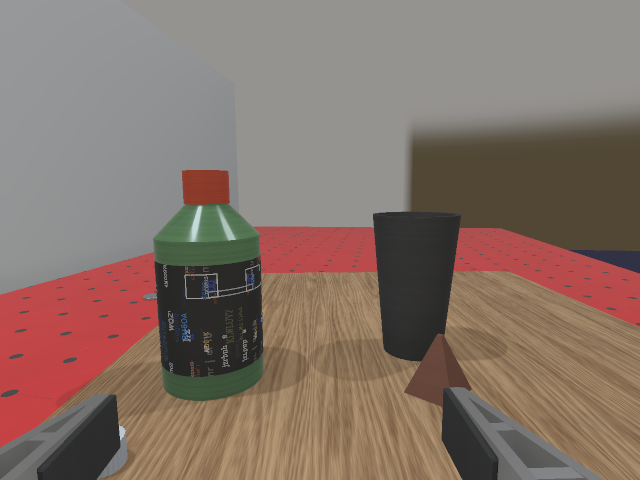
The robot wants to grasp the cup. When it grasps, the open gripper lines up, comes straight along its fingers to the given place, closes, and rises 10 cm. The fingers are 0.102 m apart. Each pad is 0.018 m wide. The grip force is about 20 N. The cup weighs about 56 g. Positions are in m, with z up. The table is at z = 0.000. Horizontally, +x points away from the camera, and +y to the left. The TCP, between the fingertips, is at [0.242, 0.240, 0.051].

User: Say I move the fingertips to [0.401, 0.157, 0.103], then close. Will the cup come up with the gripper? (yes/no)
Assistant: yes

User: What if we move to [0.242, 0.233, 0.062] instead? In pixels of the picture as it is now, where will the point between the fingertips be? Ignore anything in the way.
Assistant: [302, 383]

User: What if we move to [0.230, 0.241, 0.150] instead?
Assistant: [263, 77]
